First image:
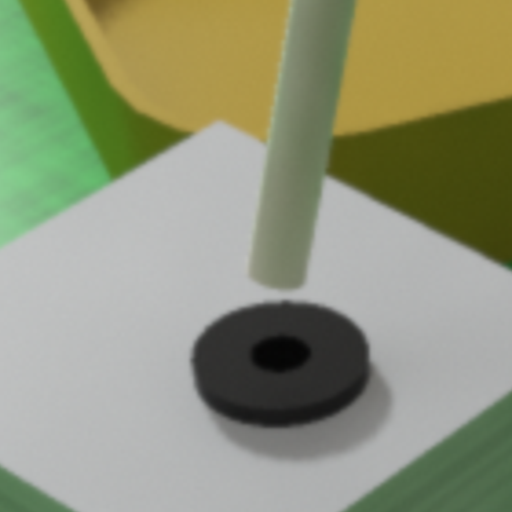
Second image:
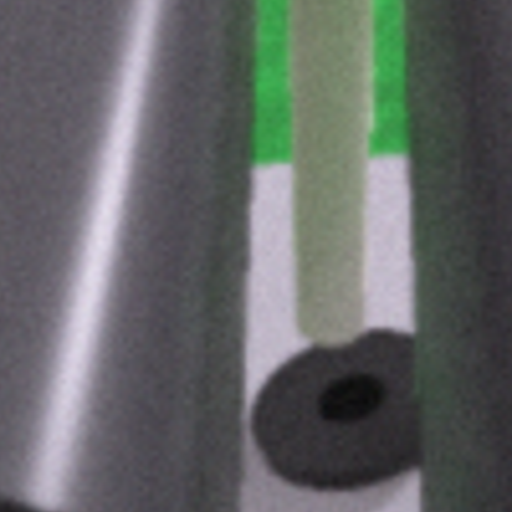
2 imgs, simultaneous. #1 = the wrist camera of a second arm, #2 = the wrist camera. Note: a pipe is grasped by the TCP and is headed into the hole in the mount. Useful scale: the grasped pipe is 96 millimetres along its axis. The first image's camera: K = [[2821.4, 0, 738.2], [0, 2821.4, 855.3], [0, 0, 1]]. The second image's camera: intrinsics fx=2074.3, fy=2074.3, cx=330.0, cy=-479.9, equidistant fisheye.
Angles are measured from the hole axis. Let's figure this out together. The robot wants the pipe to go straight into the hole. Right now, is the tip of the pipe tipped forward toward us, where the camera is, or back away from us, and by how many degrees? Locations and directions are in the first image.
Forward toward us, 8.6 degrees.
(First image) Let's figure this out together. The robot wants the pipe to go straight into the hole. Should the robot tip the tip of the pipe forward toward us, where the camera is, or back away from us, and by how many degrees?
Back away from us, 8.6 degrees.
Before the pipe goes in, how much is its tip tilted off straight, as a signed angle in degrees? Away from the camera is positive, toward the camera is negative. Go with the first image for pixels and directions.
-8.6°
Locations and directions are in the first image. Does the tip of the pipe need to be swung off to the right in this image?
Yes.
